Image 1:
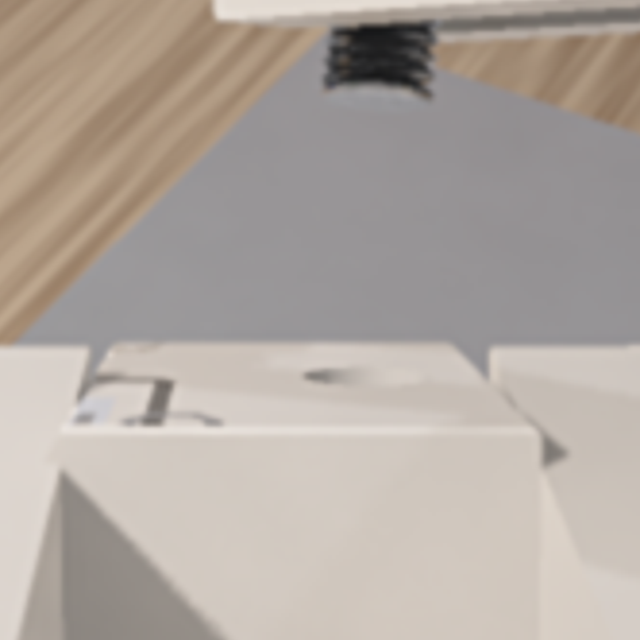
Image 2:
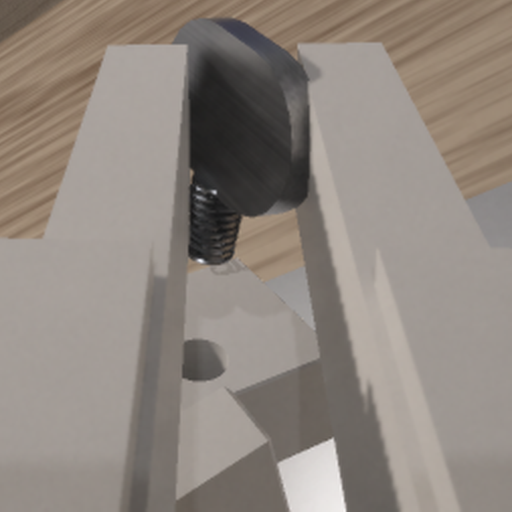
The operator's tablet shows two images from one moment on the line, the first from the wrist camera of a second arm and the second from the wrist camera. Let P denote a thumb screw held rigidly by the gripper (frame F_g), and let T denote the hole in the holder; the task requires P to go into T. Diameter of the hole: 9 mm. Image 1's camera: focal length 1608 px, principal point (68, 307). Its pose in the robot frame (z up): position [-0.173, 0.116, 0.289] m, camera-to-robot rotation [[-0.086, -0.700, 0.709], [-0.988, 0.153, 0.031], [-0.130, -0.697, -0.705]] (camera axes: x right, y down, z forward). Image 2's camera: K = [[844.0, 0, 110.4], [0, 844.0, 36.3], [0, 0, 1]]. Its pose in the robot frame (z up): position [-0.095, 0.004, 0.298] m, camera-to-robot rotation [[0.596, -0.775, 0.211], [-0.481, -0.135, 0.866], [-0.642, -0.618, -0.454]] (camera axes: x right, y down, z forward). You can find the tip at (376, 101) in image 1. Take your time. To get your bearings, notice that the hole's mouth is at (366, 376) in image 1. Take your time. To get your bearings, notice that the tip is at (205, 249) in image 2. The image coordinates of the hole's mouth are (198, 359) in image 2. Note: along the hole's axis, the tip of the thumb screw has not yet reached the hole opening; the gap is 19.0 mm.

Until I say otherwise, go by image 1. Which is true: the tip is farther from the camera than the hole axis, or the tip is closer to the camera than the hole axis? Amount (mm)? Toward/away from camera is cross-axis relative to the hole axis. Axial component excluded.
Farther, 1 mm

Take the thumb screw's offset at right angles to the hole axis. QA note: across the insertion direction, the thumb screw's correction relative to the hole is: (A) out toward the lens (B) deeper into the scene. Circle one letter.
A

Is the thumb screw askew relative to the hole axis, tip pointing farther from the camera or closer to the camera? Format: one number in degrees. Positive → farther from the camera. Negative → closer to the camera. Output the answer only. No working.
-10

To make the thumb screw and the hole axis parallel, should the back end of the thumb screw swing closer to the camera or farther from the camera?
Closer

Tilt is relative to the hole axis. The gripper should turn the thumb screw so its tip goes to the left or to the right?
So the tip goes to the right.
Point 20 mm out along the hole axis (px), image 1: (367, 87)
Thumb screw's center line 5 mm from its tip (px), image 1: (383, 30)
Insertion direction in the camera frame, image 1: [0.02, 0.99, 0.10]
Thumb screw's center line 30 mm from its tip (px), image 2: (248, 52)
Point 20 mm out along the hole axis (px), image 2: (196, 243)
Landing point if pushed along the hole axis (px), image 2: (207, 360)
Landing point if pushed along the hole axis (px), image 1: (375, 373)
